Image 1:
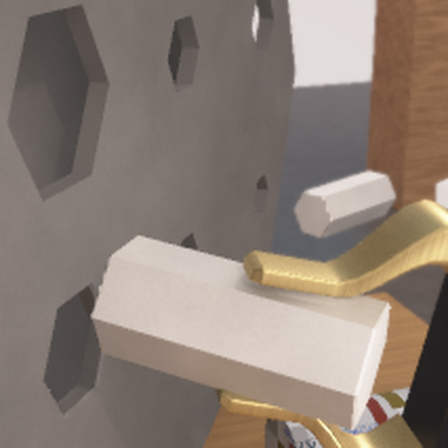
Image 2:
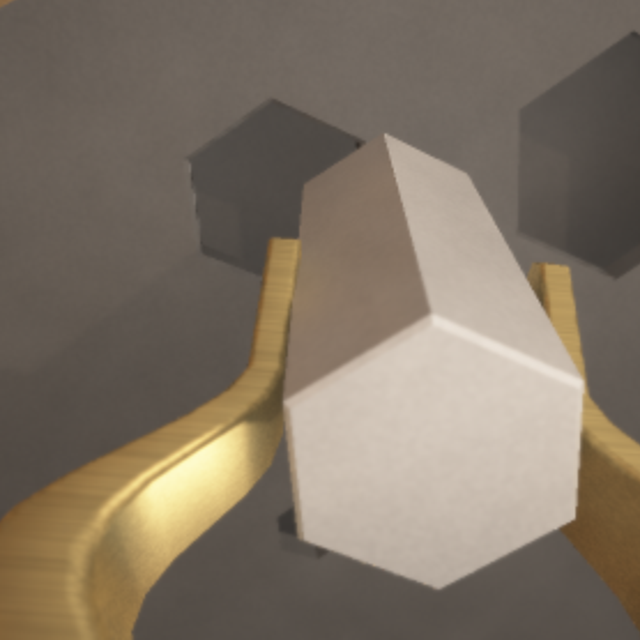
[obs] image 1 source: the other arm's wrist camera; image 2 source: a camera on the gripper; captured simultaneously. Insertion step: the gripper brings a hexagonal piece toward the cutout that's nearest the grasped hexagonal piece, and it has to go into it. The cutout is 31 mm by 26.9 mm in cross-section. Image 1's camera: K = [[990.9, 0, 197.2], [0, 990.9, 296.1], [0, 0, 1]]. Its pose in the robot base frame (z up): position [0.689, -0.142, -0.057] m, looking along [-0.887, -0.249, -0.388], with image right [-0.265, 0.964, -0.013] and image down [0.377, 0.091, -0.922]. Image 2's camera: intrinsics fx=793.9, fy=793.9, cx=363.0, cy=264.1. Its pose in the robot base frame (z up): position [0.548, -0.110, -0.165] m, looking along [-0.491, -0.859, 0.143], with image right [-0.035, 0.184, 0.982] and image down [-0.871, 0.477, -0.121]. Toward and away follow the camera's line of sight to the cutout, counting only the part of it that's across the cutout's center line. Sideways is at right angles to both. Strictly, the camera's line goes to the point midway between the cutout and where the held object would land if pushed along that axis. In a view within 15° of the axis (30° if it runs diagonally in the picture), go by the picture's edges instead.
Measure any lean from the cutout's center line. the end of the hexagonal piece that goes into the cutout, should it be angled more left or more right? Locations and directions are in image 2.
left

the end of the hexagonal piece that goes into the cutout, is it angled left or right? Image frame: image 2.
right

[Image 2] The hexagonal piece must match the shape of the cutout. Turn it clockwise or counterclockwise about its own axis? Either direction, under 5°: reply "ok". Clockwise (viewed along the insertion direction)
ok

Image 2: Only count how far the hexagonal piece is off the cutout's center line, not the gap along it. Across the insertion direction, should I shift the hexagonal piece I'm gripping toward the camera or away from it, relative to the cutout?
I should shift it toward the camera.
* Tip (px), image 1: (118, 293)
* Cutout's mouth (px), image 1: (79, 350)
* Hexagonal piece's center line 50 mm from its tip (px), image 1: (329, 354)
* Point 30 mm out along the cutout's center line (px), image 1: (197, 371)
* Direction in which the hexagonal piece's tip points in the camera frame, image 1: [-0.92, -0.26, 0.29]
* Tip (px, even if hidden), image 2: (387, 222)
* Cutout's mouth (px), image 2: (281, 200)
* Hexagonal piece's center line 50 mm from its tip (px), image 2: (423, 405)
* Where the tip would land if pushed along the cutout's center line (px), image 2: (374, 202)
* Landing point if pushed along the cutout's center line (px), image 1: (79, 287)
